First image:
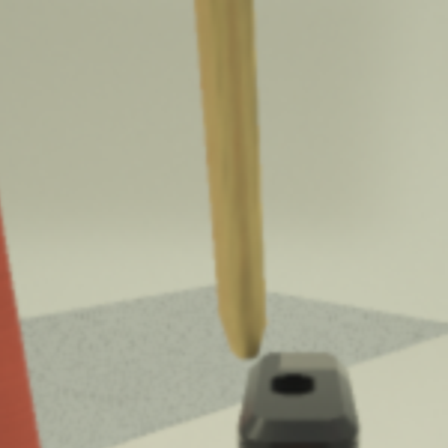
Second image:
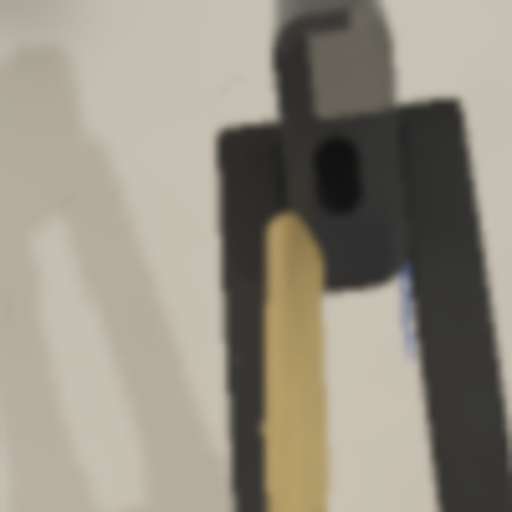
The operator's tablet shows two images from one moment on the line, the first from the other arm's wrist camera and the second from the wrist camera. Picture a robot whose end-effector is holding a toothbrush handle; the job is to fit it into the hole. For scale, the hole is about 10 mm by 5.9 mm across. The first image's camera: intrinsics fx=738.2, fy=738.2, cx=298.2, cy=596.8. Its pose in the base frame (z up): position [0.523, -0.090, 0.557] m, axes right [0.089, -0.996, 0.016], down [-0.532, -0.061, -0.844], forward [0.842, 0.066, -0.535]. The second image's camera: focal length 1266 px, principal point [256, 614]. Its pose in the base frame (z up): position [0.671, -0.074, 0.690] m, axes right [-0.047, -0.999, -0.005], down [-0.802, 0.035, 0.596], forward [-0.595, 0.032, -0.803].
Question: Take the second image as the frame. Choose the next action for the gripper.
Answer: Swing the toothbrush handle's back end 6.6° towards the camera, pivoting on its leading end. Roll it 23.1° clockwise, as seen from its back end. Shift the toothbrush handle 5.7 mm right and 4.7 mm towards the camera. Then guide it straight in.
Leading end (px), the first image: [244, 352]
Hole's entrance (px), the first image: [292, 384]
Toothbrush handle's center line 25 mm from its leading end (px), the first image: [230, 111]
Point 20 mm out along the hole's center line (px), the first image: [292, 214]
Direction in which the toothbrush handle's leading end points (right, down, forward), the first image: [0.01, 0.78, 0.63]
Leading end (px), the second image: [295, 231]
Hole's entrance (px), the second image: [337, 176]
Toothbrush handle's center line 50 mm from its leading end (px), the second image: [297, 472]
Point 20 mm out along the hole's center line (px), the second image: [343, 233]
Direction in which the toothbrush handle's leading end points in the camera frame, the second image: [0.02, -0.69, 0.73]
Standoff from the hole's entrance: 5.2 mm
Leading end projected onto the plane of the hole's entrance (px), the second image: [295, 217]
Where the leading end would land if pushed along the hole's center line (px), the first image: [245, 394]
